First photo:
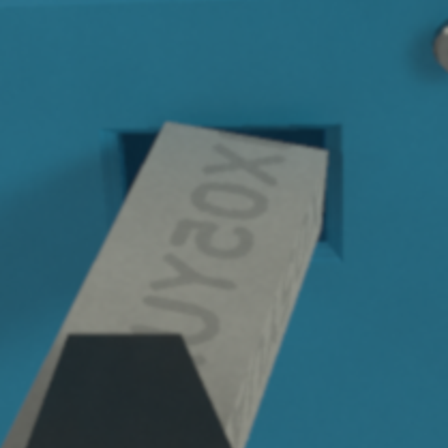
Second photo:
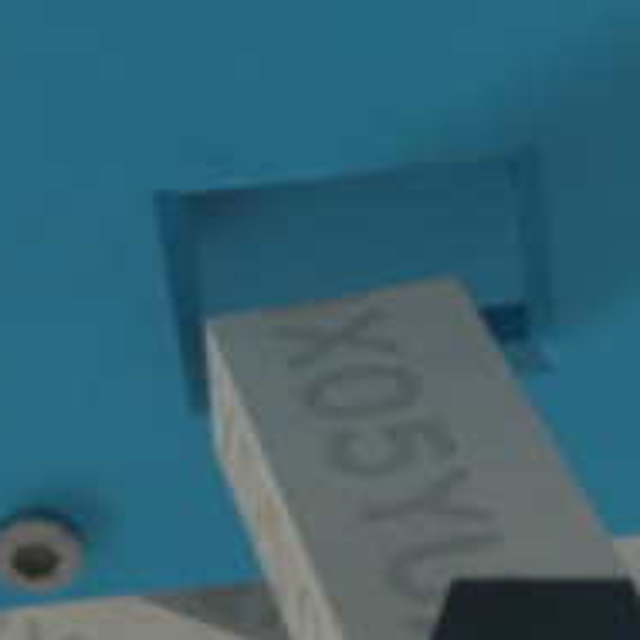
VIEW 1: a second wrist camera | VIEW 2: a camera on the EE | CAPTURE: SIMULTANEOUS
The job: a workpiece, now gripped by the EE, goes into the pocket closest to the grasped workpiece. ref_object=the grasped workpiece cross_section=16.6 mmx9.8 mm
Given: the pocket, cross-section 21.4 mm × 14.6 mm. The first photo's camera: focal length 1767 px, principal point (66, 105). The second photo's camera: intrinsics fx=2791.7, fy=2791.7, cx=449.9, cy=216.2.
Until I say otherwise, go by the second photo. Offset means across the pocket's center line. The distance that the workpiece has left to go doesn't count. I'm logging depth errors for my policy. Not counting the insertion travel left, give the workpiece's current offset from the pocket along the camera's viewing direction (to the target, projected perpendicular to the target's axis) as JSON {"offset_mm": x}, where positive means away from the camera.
{"offset_mm": 4.5}
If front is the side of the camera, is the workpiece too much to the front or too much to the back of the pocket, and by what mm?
Too much to the back, 4.5 mm.
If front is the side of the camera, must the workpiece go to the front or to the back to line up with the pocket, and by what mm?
To the front, 4.5 mm.
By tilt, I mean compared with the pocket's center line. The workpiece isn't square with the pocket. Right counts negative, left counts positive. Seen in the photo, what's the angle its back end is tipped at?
-13.2°
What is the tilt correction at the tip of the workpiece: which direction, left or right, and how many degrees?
Right, 13.2°
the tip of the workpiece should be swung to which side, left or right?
right
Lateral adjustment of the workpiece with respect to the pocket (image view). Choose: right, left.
Right
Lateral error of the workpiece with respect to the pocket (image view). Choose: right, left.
Left
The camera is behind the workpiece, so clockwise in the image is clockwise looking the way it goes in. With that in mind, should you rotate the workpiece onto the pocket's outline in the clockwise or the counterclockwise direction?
Rotate it in the counterclockwise direction.
